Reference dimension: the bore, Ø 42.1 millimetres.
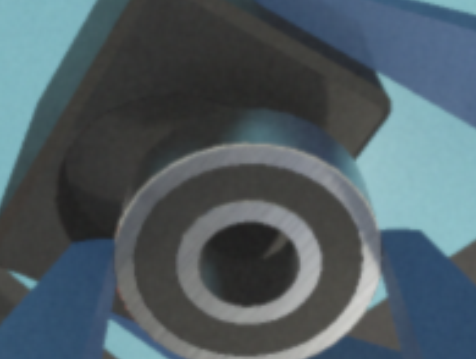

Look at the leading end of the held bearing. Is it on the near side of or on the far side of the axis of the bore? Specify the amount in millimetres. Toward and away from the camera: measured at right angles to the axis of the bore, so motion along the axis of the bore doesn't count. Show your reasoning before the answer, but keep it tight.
Leading end at (247, 220), bore at (174, 200)
Gap along the axis ≈ 12.3 mm
Pushed straight in, it lands at (242, 182)
Its miss has a component of 13.7 px to the near side
Scale that way ≈ 4.68 px/mm
Offset = 13.7 / 4.68 = 2.9 mm
So: 2.9 mm to the near side

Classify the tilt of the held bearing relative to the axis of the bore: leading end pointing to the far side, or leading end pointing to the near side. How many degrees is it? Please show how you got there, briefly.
If it were straight, the held bearing would be seen about 35° from end-on
It's seen about 32° from end-on
Its rear end leans 35 - 32 = 3° to the near side, so its leading end points to the far side
So: 3° to the far side

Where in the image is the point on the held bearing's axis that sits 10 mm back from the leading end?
(248, 255)

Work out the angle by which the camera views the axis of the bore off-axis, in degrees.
33

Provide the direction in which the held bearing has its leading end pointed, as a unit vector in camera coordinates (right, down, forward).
[-0.05, -0.39, 0.92]

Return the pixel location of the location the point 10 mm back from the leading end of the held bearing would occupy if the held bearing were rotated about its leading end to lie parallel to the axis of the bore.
(252, 257)

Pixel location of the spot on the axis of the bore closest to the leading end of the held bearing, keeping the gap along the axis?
(174, 240)
